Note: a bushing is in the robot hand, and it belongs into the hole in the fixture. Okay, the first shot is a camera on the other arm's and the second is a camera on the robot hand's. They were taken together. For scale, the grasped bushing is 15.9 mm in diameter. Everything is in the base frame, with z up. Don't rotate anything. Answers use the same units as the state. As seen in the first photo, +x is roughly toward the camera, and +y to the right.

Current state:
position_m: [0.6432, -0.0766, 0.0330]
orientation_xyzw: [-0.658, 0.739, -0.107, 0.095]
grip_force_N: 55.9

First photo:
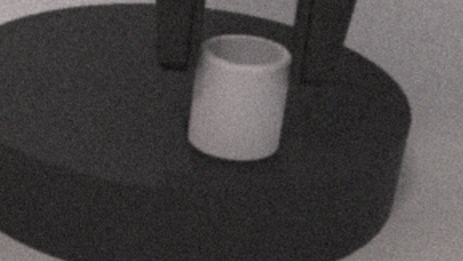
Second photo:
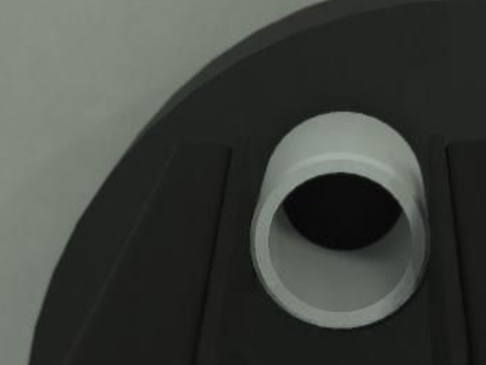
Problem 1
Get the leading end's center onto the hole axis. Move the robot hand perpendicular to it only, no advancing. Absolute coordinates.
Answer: [0.6371, -0.0760, 0.0330]
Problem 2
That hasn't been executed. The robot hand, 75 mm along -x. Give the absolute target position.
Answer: [0.5682, -0.0766, 0.0330]
